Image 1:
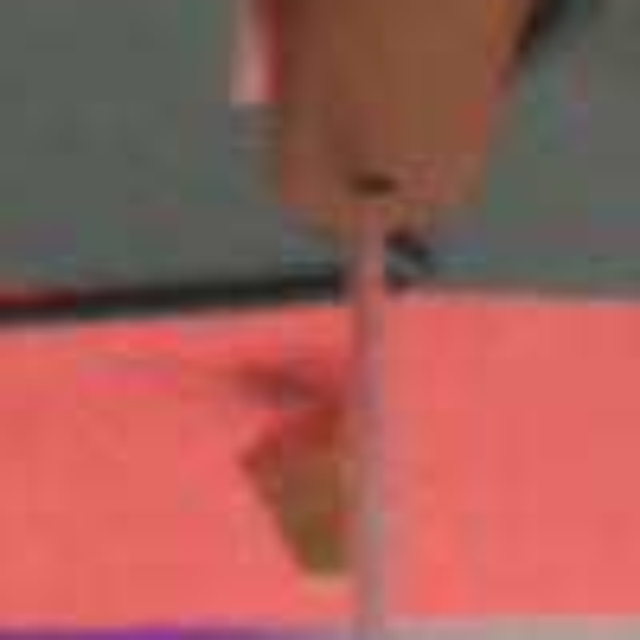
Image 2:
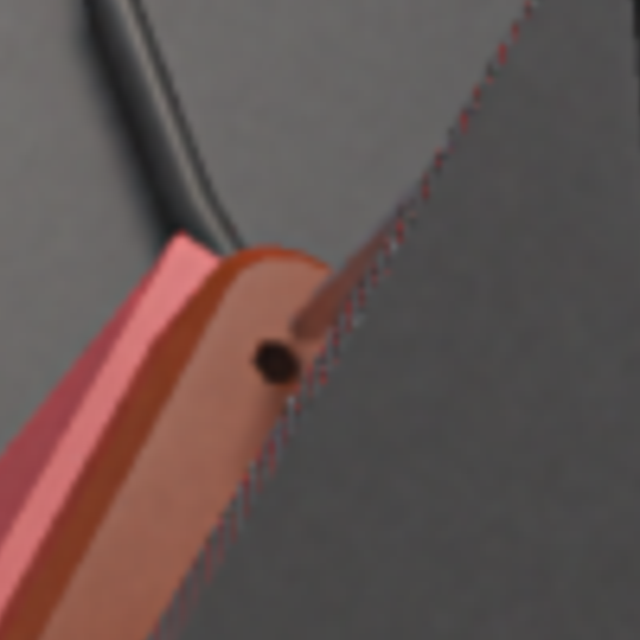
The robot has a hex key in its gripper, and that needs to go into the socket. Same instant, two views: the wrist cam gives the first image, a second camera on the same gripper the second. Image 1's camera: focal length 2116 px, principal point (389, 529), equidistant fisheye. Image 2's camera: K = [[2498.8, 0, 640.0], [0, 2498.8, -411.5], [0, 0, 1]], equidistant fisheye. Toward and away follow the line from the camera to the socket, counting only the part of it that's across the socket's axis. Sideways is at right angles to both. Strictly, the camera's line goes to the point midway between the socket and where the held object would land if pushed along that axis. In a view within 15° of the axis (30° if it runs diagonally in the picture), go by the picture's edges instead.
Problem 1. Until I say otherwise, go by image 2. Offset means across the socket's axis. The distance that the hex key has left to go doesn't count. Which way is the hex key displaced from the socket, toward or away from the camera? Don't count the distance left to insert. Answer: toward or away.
away
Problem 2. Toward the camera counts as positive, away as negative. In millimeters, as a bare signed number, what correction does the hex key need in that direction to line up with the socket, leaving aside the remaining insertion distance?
2.7
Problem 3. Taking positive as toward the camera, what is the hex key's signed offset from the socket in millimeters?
-2.7 mm
